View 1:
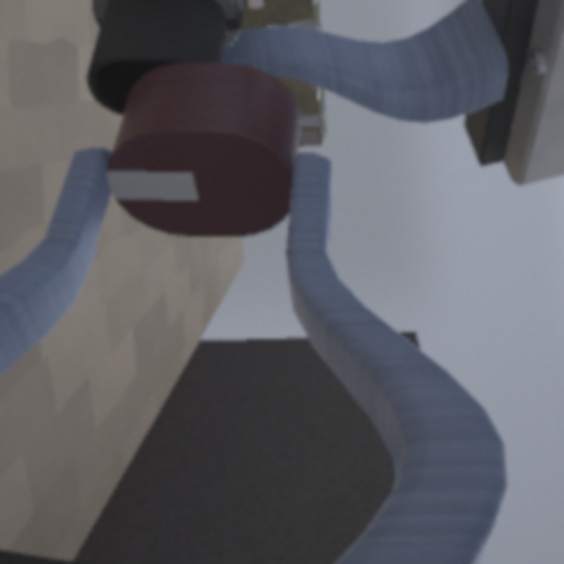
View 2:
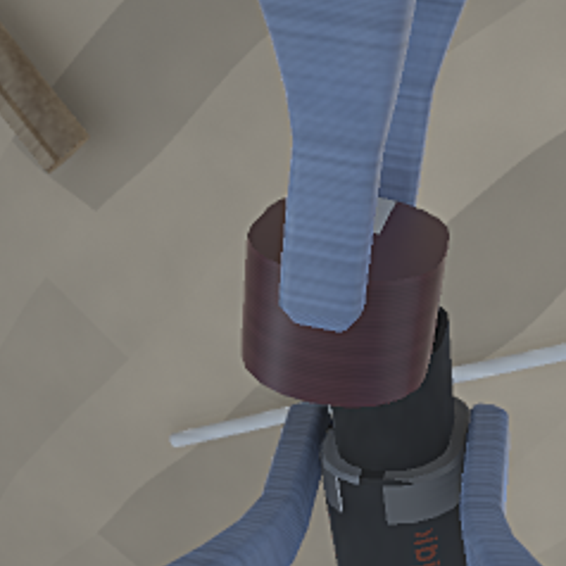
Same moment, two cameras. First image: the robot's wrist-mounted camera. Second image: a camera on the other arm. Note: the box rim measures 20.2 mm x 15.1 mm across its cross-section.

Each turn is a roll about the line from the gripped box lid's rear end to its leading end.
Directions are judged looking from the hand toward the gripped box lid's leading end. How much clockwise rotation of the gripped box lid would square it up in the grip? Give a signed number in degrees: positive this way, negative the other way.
+2
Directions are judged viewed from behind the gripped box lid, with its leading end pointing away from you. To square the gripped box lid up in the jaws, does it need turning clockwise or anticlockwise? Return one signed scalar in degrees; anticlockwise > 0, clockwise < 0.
-2
